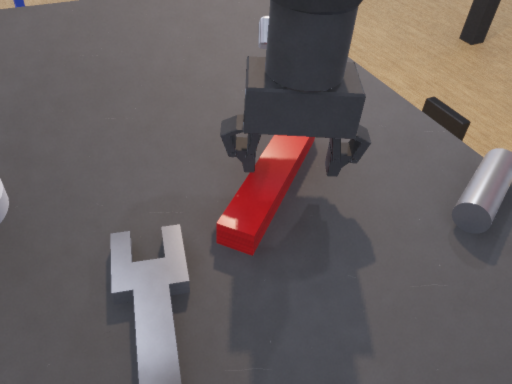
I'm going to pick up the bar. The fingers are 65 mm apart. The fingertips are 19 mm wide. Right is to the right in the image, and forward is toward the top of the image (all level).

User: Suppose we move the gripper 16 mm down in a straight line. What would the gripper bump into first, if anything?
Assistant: The bar
